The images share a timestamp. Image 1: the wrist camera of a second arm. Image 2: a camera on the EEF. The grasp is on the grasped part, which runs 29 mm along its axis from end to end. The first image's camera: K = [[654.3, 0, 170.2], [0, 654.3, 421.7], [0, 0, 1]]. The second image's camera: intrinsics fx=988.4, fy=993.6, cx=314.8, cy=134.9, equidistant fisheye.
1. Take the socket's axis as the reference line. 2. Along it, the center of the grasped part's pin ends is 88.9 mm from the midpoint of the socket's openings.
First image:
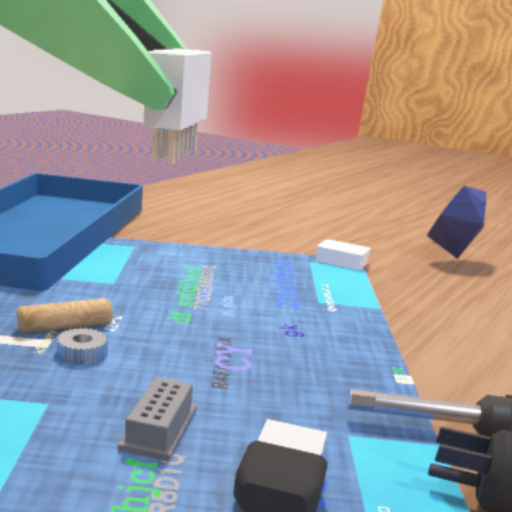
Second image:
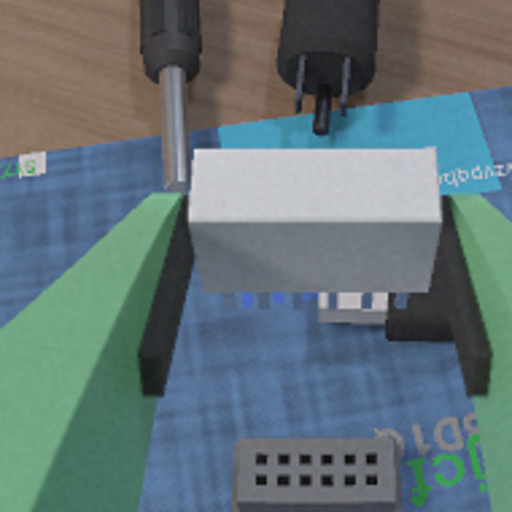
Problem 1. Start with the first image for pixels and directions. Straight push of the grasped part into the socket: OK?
Yes. It's lined up and straight, so guide it straight in.
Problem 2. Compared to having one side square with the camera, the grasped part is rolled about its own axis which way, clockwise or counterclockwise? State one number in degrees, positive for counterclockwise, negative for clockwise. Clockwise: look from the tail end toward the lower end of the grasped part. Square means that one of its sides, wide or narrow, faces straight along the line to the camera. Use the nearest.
-16
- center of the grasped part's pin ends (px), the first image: (175, 155)
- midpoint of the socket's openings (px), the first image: (161, 400)
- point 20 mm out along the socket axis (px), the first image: (163, 353)
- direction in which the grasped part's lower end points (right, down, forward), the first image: [-0.06, 0.85, 0.52]
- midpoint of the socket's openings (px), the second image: (316, 469)
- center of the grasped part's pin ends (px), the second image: (315, 289)
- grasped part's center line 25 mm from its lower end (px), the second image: (315, 198)
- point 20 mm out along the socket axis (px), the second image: (317, 441)
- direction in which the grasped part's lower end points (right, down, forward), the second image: [0.00, 0.60, 0.80]
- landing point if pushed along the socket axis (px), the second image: (315, 469)
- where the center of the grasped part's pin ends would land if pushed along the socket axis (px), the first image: (161, 399)
